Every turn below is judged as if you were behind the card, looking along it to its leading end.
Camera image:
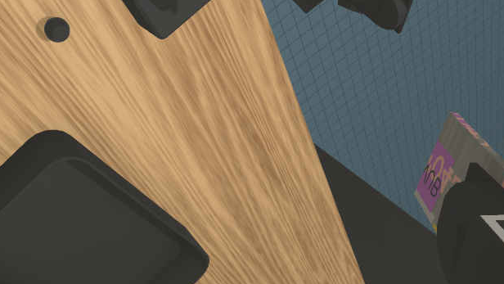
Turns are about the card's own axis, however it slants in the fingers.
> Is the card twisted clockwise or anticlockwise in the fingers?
Clockwise

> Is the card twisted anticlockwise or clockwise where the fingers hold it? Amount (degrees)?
10° clockwise
